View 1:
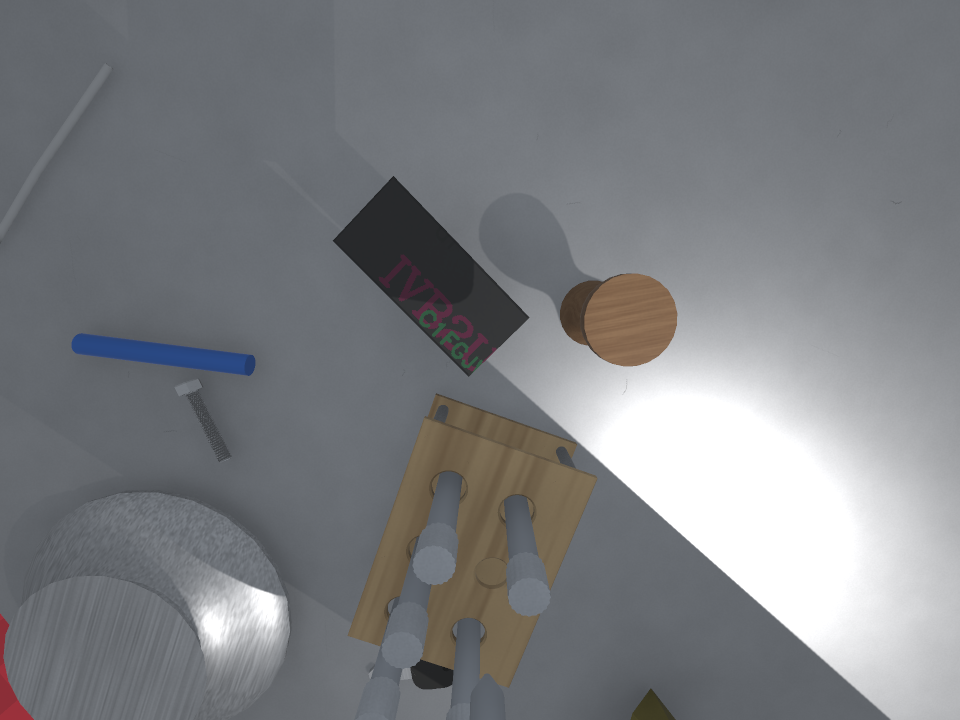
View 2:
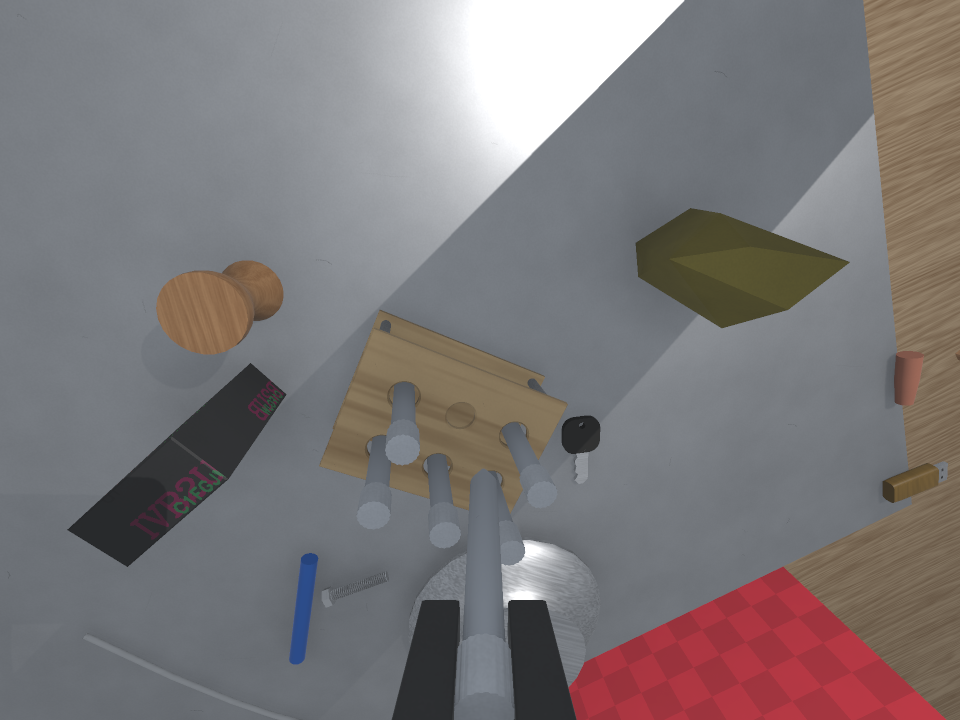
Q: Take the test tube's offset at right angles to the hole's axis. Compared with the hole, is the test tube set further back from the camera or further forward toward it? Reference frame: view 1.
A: Further back
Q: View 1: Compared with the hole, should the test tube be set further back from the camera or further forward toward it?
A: Further forward
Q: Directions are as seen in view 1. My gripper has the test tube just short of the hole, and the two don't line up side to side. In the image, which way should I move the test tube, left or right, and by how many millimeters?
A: Right, 2.2 mm
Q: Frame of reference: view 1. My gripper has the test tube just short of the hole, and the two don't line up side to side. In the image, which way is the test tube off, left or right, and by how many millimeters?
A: Left, 2.2 mm
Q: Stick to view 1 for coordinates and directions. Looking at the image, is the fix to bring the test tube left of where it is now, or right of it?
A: The fix is to bring it right.
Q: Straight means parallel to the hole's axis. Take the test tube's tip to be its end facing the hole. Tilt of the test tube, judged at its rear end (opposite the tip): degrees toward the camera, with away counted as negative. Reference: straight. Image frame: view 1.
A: 8.9°
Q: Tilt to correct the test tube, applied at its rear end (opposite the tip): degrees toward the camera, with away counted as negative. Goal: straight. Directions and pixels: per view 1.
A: -8.9°
